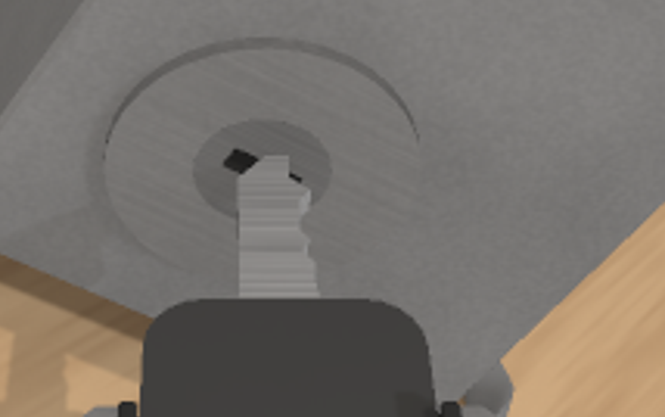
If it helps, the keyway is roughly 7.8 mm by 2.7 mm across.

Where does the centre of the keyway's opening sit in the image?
(262, 171)

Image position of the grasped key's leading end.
(276, 165)

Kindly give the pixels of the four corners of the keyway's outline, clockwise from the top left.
(235, 147), (303, 178), (288, 196), (220, 165)

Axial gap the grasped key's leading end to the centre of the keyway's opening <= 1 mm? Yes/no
Yes

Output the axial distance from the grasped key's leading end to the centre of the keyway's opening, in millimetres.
0 mm

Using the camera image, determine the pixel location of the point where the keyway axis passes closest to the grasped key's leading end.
(262, 173)

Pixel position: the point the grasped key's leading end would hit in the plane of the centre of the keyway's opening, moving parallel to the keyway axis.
(276, 163)

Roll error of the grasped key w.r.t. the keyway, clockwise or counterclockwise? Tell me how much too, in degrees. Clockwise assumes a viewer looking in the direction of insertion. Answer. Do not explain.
Counterclockwise, 31.7°

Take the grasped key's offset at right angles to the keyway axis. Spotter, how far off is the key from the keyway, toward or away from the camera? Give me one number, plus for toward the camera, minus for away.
+1 mm

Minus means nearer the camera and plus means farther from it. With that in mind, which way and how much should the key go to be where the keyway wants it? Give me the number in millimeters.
+1 mm
